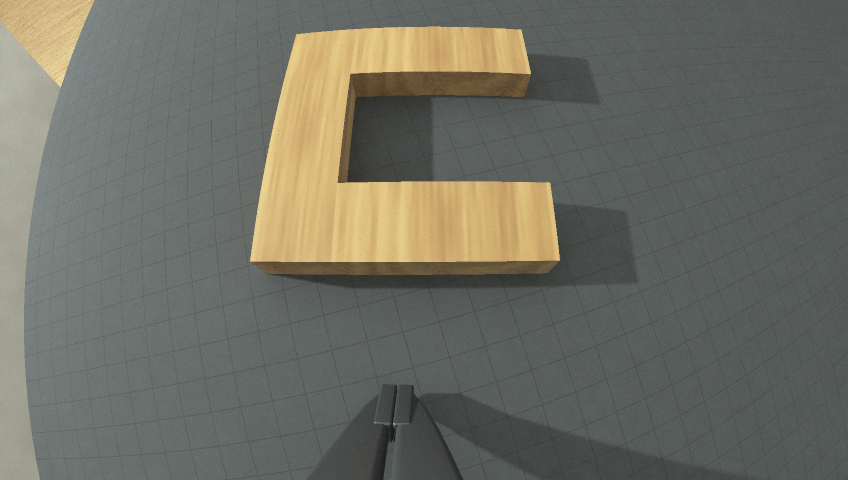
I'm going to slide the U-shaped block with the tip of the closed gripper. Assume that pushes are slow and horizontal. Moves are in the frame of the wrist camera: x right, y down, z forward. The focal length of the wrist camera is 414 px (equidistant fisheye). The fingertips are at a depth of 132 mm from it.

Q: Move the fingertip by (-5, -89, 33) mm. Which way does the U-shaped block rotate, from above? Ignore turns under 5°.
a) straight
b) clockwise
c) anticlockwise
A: a

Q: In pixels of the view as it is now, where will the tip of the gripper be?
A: (389, 147)

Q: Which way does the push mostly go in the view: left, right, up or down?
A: up

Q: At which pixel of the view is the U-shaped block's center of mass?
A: (386, 133)

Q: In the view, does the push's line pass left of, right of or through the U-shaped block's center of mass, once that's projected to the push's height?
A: Through it

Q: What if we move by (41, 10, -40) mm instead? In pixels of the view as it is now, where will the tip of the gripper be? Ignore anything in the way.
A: (548, 476)
